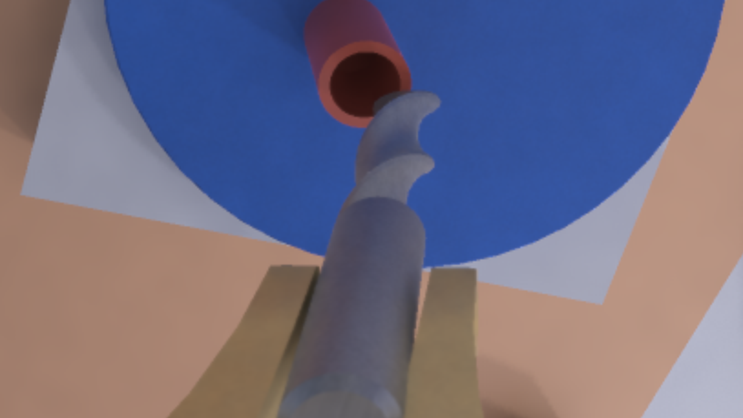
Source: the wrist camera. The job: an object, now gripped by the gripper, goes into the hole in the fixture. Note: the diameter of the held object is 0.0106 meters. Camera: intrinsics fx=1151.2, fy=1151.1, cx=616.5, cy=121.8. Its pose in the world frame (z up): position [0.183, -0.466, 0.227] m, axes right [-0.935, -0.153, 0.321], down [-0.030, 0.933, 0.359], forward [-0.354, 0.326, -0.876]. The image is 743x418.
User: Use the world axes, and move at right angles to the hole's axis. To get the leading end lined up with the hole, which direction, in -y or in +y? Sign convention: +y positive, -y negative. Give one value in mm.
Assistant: -2.5
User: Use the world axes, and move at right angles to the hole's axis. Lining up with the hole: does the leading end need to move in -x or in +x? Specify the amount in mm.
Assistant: +x, 6.4 mm
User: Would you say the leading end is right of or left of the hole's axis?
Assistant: right
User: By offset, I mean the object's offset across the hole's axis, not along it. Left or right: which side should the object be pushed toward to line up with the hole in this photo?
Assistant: left
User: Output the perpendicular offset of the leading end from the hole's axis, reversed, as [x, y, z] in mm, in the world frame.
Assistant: [6.4, -2.5, 0.0]
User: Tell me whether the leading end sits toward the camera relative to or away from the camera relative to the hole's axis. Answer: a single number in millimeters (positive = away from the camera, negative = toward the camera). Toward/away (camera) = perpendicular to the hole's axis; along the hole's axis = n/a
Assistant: 5.1
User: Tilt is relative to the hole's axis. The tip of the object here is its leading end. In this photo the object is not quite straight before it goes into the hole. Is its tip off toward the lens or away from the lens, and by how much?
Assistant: Away from the lens, 7°
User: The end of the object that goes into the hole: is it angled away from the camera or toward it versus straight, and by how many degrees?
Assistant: Away from the camera, 7°
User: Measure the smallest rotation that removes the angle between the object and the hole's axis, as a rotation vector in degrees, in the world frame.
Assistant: [-1, -13, 0]
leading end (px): (406, 104)
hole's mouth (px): (365, 85)
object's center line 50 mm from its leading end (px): (379, 239)
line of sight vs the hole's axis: 21 deg
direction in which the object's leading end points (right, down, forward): [-0.11, -0.32, 0.94]
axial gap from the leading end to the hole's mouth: 1.5 mm
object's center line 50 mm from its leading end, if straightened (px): (475, 251)
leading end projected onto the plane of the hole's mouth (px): (405, 101)
